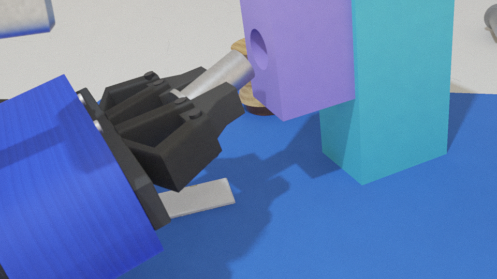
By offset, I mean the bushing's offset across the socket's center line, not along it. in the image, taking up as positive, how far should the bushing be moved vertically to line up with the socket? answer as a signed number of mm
+4 mm
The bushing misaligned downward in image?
Yes
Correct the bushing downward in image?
No
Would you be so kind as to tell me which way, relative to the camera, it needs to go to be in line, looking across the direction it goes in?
Toward the camera
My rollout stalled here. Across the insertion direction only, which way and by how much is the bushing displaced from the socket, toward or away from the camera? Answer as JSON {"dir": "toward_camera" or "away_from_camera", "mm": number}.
{"dir": "away_from_camera", "mm": 2}
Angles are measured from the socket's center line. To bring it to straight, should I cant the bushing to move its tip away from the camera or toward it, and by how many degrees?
Tip toward the camera, 4°
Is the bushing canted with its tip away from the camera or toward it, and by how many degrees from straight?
Tip away from the camera, 4°
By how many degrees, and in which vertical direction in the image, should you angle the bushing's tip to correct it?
22° down
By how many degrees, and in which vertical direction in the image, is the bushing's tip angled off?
22° up
